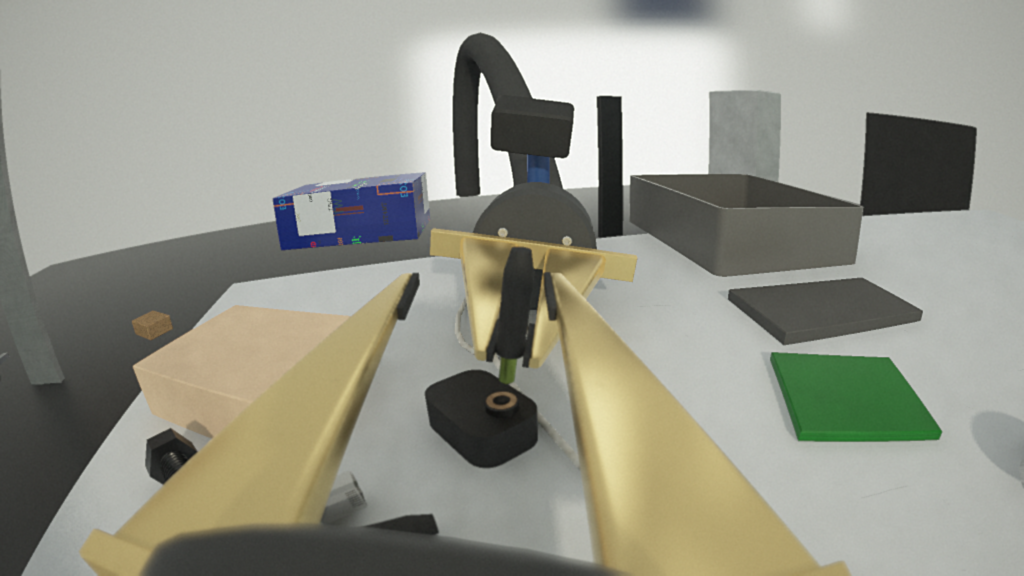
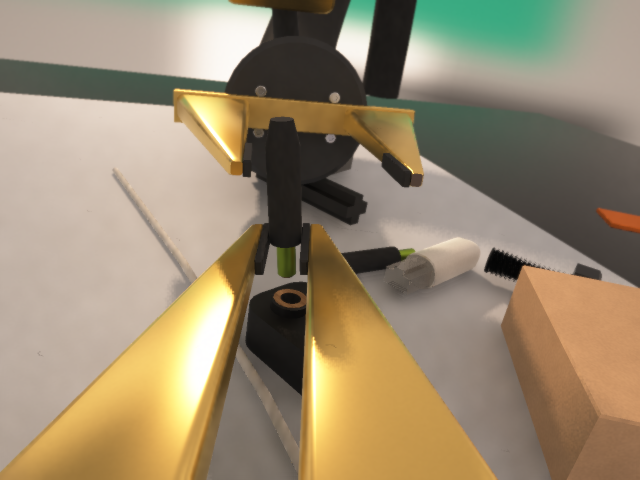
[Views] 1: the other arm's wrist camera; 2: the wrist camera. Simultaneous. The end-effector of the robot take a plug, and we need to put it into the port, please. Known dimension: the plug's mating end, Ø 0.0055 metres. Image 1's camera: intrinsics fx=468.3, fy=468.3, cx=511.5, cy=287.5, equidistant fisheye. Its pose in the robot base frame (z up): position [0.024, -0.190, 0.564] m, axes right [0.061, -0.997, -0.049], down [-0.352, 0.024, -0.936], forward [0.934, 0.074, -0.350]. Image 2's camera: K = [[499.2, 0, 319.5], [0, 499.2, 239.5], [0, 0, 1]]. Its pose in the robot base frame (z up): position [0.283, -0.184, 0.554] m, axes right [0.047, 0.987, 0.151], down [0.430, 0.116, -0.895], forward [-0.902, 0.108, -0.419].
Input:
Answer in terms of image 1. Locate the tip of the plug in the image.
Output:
(506, 381)

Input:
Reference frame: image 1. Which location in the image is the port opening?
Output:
(501, 400)

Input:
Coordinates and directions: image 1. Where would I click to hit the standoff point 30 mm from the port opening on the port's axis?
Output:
(495, 319)

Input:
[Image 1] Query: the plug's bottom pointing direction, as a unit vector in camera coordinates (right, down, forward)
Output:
[-0.10, 0.93, 0.36]

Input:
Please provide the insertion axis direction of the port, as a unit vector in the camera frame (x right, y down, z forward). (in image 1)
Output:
[0.05, 0.94, 0.35]

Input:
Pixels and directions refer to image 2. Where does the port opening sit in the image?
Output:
(290, 298)

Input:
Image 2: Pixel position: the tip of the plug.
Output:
(286, 274)

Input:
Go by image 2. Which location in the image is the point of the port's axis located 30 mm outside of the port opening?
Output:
(304, 205)

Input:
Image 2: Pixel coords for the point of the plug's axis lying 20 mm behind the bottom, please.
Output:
(284, 211)

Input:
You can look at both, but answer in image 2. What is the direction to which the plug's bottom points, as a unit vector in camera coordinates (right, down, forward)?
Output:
[0.00, 0.91, 0.42]

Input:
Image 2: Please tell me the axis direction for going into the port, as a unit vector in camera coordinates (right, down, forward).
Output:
[-0.15, 0.90, 0.42]

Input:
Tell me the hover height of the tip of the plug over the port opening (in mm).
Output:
7.8

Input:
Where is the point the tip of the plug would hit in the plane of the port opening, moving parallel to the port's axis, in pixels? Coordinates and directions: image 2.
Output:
(283, 297)

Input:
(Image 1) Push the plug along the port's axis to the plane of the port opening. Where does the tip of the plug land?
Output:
(507, 400)

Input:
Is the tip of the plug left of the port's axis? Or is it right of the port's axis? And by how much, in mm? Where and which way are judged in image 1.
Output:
2.1 mm right

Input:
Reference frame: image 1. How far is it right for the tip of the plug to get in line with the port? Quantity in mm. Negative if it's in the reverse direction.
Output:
-2.1

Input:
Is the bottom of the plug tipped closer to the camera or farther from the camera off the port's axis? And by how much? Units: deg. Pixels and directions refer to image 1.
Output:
1° farther

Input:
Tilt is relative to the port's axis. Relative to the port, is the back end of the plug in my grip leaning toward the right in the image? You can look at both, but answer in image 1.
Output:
Yes

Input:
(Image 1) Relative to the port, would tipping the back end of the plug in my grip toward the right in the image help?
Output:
No
